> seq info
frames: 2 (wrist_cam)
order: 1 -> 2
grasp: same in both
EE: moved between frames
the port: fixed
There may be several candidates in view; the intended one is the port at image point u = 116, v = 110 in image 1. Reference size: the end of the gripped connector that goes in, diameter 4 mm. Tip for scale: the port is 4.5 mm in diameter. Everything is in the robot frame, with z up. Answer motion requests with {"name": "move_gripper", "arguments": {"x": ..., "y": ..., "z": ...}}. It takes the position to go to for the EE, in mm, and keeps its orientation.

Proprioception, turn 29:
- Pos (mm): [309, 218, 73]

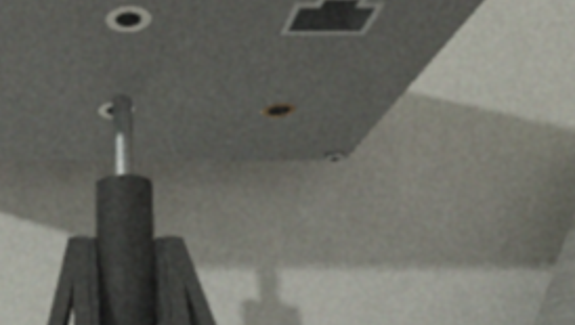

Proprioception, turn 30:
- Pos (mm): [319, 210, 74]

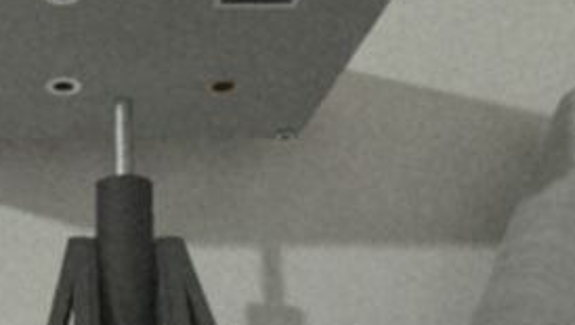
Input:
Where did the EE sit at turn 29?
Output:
[309, 218, 73]
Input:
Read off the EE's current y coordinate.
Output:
210
